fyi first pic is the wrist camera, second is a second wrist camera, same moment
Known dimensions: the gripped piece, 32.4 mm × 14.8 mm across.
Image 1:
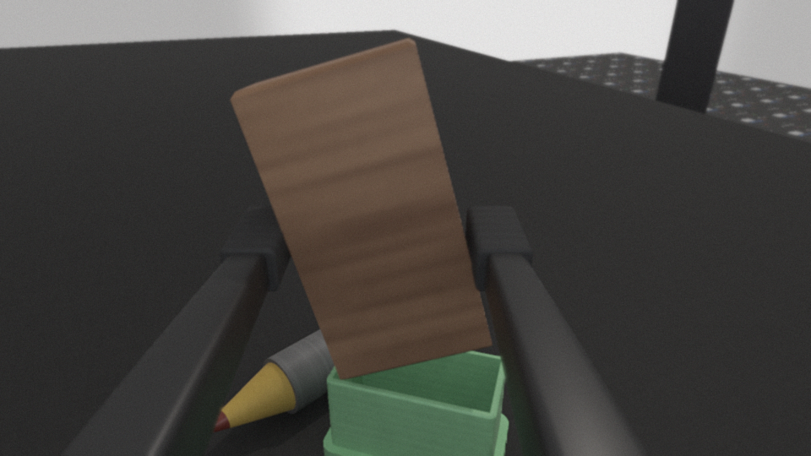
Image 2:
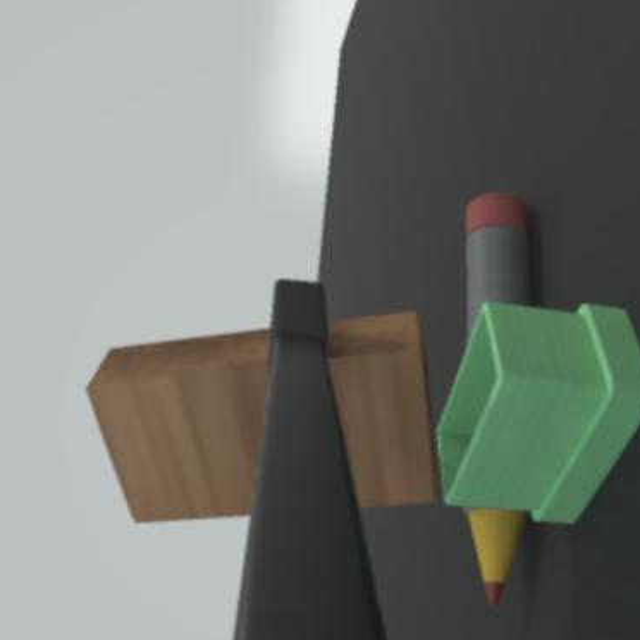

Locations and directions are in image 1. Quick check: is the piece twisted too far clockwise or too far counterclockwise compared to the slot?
counterclockwise
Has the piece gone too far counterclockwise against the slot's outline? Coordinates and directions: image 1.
Yes
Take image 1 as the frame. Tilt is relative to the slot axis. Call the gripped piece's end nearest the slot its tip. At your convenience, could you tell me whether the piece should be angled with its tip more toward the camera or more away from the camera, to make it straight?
Away
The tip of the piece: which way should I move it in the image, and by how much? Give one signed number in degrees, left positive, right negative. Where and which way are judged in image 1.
16°
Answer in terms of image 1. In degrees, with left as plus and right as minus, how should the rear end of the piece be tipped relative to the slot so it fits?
-16°
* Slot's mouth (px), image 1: [418, 368]
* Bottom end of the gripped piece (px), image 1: [416, 345]
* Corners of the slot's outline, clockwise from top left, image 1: [360, 331], [501, 359], [490, 413], [332, 378]
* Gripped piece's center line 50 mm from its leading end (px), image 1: [345, 125]
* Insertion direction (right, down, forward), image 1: [0.00, 0.89, 0.45]
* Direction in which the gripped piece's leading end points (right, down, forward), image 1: [0.27, 0.90, 0.35]
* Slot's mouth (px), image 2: [464, 407]
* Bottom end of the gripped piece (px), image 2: [431, 407]
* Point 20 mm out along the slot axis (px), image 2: [358, 397]
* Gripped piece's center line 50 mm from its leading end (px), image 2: [171, 432]
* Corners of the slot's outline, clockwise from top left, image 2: [483, 308], [497, 377], [445, 498], [438, 431]
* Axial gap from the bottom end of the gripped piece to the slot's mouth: 6.2 mm
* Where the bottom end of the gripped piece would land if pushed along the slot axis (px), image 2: [463, 410]
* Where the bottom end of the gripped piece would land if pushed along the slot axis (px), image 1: [415, 367]
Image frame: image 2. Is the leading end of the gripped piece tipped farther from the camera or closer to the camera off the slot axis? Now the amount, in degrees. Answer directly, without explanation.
Closer, 12°
